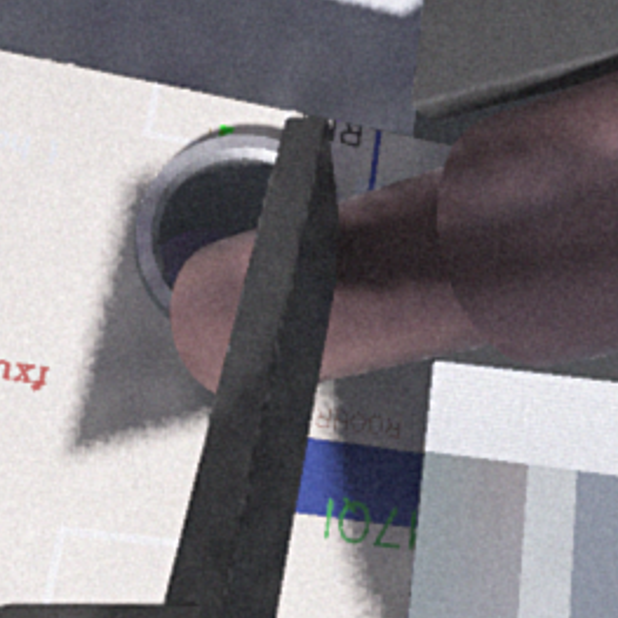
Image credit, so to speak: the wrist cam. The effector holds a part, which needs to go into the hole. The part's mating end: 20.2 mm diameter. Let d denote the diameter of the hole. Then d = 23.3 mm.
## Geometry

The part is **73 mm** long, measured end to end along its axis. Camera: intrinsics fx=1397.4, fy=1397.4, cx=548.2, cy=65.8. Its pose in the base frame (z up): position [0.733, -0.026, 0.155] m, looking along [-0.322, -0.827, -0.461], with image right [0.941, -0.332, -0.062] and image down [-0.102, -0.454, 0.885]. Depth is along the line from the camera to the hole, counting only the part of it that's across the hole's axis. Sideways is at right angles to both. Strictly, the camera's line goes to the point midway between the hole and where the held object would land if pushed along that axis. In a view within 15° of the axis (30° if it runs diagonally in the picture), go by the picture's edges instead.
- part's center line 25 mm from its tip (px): (371, 281)
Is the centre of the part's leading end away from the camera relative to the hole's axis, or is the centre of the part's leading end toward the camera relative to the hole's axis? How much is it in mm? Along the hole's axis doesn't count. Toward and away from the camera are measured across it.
toward, 12.4 mm
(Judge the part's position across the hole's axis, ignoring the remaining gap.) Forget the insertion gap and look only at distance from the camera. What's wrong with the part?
Too close to the camera.
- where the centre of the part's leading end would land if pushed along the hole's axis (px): (229, 329)
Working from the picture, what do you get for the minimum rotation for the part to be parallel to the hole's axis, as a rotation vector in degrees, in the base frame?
[1, -1, 28]
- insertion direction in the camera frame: [-0.36, 0.41, 0.84]
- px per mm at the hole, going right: 7.5
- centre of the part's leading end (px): (237, 318)
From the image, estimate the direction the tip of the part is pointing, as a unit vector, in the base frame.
[-0.93, -0.36, 0.02]
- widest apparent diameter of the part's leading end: 159 px
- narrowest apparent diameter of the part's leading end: 127 px
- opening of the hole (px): (248, 235)
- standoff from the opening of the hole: 5.8 mm
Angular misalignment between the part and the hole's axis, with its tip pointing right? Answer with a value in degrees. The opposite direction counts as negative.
-26
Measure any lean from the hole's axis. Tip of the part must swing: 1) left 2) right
2
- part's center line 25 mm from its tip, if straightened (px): (275, 260)
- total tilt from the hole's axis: 28°
